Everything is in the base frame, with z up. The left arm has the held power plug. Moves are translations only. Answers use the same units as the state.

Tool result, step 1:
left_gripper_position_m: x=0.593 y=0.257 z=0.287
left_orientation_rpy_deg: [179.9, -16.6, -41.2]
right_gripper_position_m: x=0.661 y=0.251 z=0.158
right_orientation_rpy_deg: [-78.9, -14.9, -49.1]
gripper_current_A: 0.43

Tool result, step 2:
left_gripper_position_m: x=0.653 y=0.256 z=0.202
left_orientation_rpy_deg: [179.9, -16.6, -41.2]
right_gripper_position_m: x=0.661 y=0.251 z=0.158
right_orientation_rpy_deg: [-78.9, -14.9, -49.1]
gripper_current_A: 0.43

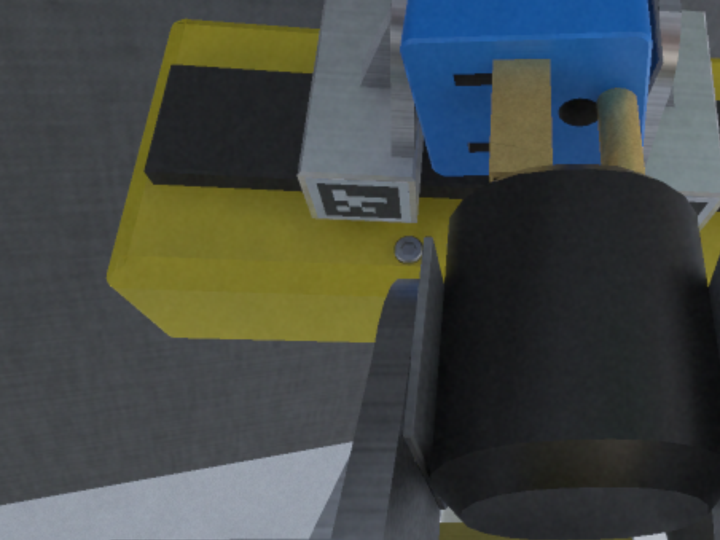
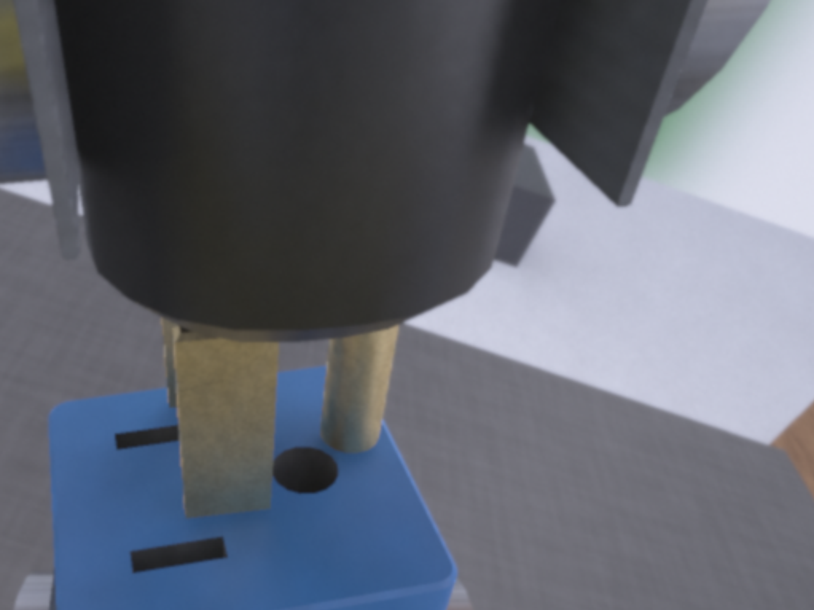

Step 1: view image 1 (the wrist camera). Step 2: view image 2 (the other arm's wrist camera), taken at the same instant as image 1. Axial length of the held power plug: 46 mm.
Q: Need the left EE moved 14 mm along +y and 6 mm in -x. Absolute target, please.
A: x=0.647 y=0.270 z=0.202
